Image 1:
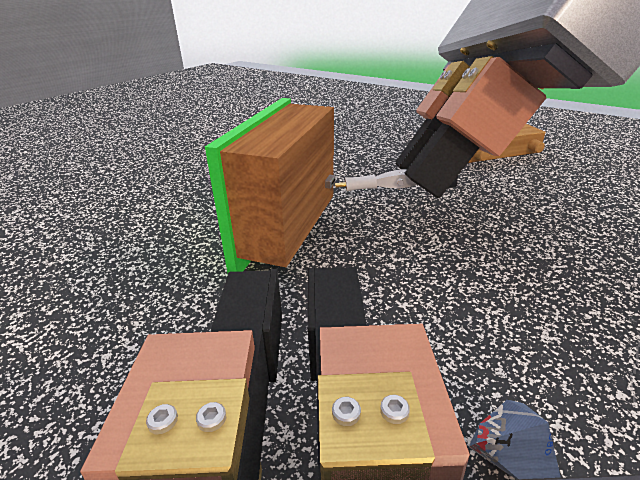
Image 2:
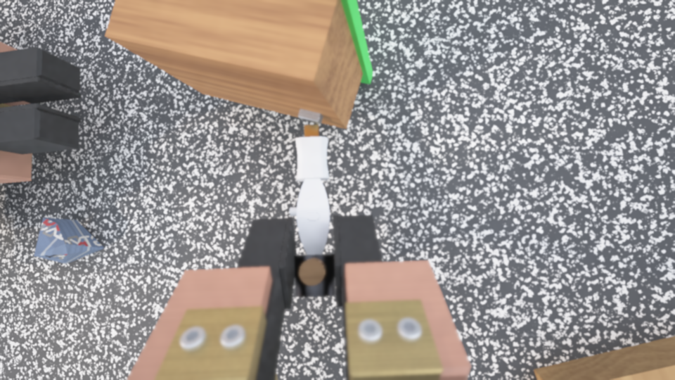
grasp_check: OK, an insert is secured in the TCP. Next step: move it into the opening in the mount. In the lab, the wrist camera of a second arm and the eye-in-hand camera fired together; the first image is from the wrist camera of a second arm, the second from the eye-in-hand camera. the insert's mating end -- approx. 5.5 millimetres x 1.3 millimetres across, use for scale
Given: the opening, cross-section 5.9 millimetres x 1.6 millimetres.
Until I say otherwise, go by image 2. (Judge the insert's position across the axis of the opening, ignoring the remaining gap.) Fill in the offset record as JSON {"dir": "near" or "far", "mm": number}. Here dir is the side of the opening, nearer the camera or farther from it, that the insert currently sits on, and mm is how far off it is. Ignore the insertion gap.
{"dir": "far", "mm": 1.9}
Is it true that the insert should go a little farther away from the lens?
No
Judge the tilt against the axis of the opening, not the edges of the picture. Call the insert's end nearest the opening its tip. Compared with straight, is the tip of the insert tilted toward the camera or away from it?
The tip is tilted 12° away from the camera.
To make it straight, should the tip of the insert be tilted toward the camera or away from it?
The tip should be tilted 12° toward the camera.
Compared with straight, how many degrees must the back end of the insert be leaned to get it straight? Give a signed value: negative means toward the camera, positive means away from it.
+12°
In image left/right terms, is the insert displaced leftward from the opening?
No
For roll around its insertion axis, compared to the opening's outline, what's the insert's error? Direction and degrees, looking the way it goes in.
Clockwise 11°
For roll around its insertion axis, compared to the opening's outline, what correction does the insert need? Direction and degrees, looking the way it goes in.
Counterclockwise 11°
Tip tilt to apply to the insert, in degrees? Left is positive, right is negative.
-17°
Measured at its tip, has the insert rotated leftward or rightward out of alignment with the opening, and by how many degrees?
Leftward, 17°
